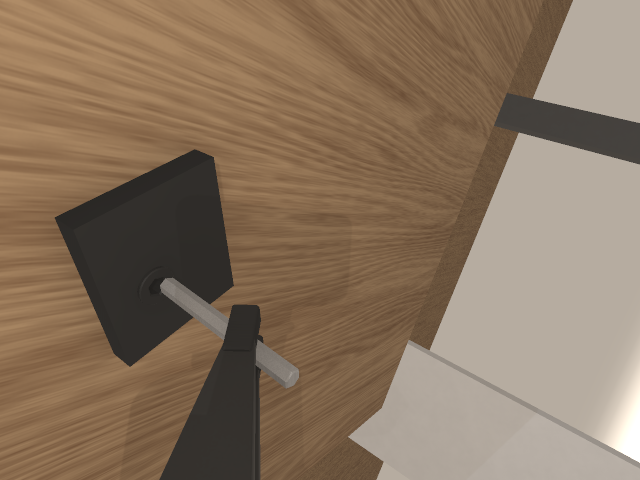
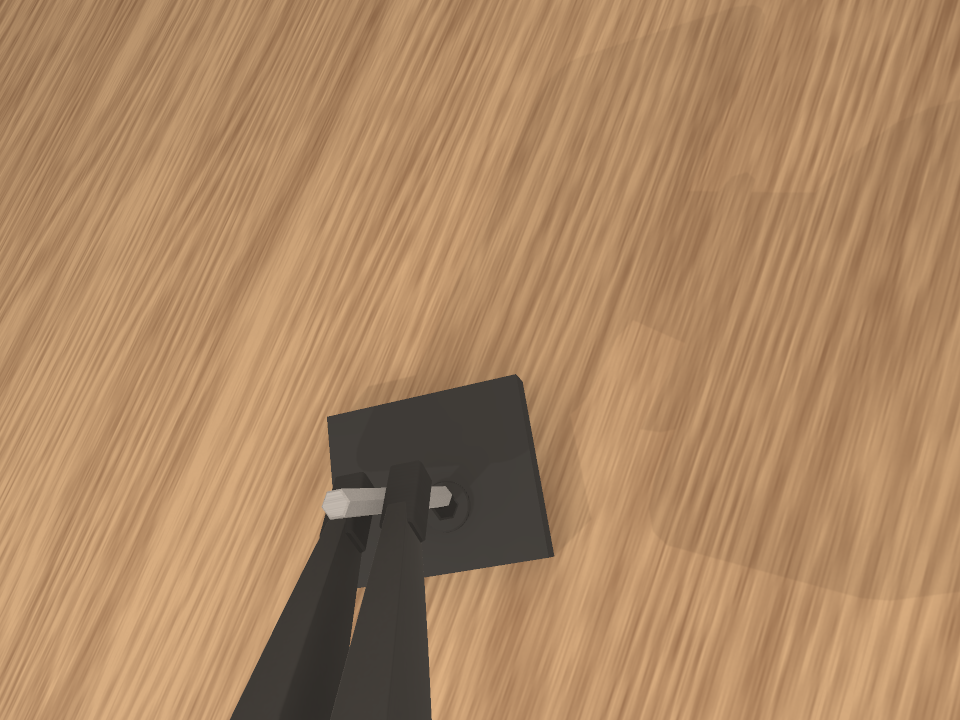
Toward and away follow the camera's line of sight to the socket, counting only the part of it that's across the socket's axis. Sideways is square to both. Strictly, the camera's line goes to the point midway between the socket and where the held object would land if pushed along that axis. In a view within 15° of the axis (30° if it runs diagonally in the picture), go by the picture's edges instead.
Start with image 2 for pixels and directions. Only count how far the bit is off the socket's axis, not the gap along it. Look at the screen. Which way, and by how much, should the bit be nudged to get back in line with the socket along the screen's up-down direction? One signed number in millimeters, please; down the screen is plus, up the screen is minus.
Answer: +2.5 mm
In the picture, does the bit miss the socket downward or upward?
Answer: It misses upward in the picture.
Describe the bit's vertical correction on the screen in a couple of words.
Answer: Move it down
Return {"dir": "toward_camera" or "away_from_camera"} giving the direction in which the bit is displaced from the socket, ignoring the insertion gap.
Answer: {"dir": "away_from_camera"}
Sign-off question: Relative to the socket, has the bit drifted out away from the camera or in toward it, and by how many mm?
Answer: Out away from the camera, 0.7 mm
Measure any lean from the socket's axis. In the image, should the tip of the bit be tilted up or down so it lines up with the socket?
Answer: down
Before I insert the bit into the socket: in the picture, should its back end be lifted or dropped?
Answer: Lifted
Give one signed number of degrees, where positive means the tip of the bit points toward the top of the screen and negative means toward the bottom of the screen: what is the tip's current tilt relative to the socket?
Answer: 4
